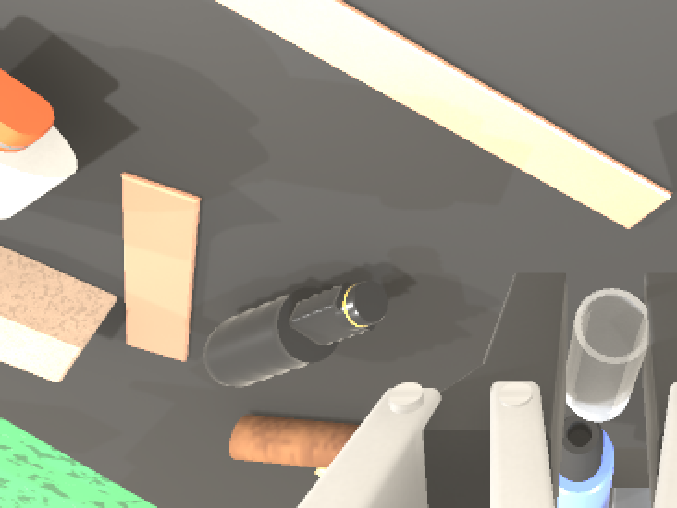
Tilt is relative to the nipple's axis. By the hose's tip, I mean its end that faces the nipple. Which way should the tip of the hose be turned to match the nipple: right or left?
Right
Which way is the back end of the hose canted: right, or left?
It's canted right.
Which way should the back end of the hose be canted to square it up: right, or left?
It should be canted left.
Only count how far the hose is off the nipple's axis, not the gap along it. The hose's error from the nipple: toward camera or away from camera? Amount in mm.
Away from camera, 1.9 mm.
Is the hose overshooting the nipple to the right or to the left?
right
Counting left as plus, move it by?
2.9 mm
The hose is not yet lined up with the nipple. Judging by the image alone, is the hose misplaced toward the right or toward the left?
Toward the right
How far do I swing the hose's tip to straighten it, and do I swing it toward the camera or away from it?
2.4°, toward the camera
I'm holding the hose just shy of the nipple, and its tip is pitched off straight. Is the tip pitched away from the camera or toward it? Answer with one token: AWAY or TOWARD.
AWAY
